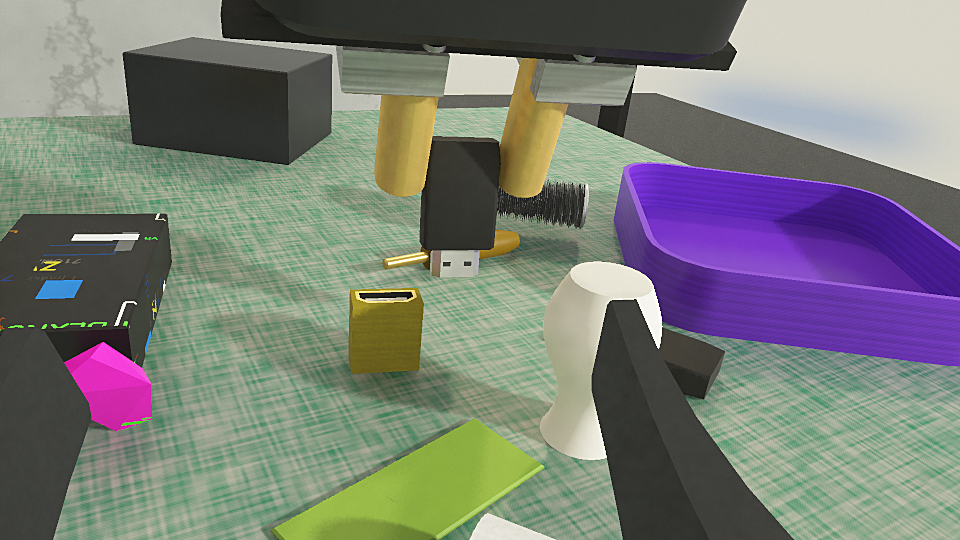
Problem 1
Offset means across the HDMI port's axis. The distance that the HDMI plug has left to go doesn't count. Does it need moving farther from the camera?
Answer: No.

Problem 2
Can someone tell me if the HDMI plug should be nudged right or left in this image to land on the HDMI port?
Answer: It should be nudged left.

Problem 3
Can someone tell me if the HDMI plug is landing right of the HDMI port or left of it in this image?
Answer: It's landing right of it.

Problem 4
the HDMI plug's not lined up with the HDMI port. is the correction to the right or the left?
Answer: to the left

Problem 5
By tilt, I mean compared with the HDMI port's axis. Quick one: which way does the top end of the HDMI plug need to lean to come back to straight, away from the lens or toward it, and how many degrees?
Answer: Toward the lens, 5.8°

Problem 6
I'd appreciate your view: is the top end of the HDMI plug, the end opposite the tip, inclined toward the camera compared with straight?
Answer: No
